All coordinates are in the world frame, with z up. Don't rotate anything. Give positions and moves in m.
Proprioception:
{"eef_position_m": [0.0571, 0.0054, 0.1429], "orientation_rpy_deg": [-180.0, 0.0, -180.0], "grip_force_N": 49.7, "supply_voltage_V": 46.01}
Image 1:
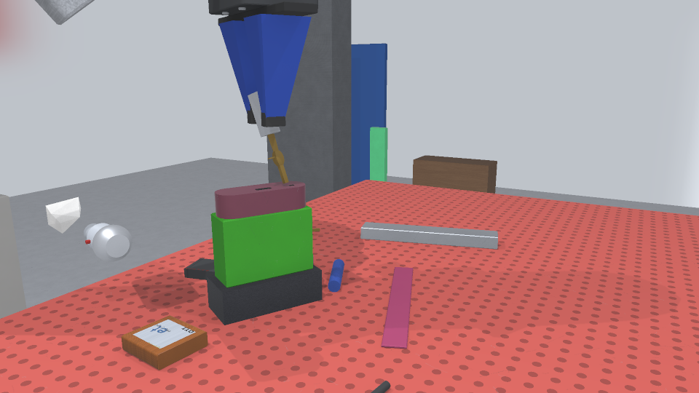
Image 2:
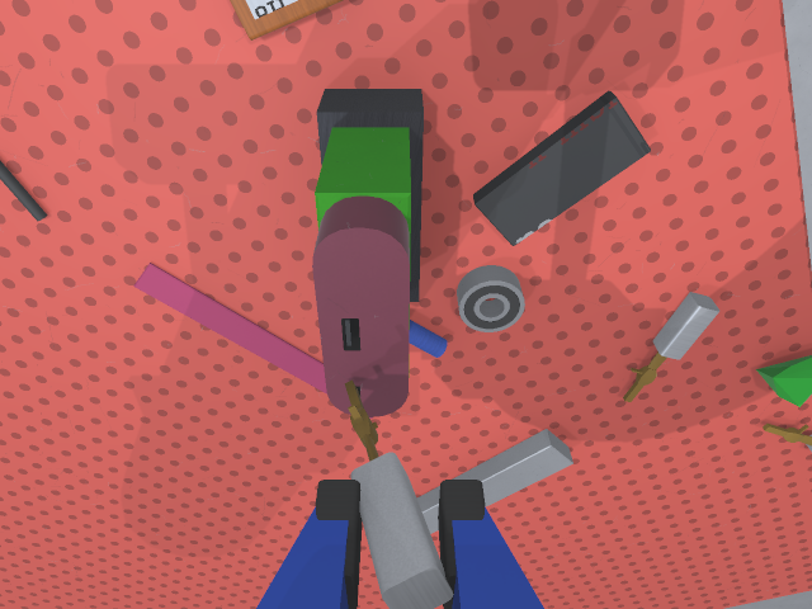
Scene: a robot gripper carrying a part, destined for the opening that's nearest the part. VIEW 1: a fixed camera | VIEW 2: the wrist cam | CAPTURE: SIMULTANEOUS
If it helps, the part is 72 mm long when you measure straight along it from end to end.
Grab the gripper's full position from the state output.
[0.0571, 0.0054, 0.1429]

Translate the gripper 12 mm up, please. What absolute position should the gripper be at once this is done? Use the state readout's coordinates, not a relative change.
[0.0571, 0.0054, 0.1549]
